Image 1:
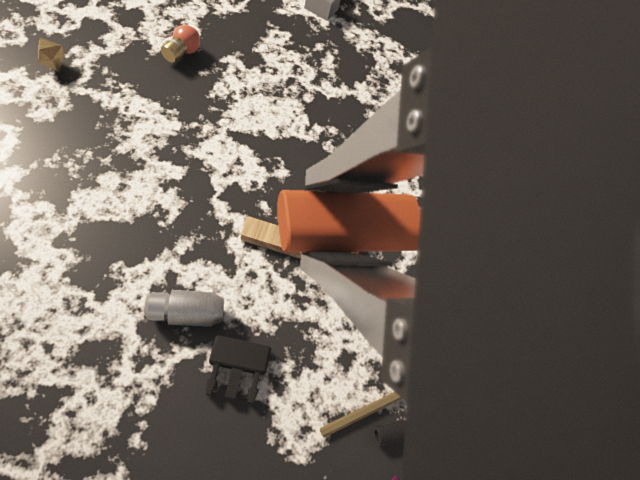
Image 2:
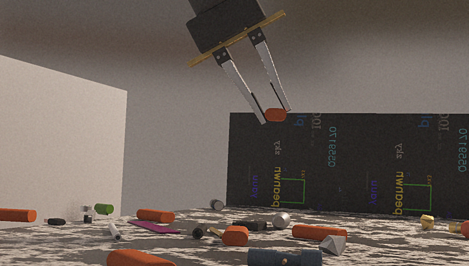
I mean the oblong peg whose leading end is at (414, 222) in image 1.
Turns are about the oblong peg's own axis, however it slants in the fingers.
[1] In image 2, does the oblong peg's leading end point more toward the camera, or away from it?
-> Toward
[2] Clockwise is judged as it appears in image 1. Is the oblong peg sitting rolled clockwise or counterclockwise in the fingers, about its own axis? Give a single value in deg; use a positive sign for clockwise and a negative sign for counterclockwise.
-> -30
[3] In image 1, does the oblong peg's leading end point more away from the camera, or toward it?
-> Away
